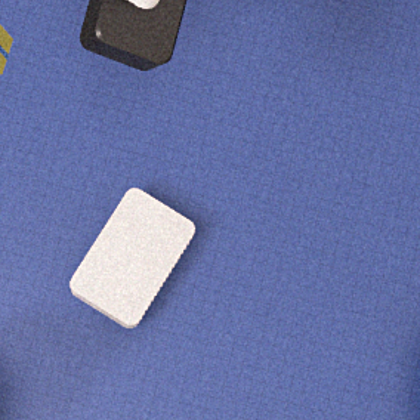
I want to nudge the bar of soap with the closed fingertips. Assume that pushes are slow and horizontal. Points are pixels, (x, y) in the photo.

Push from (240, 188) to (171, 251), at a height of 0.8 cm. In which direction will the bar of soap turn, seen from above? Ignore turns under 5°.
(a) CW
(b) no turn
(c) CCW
a
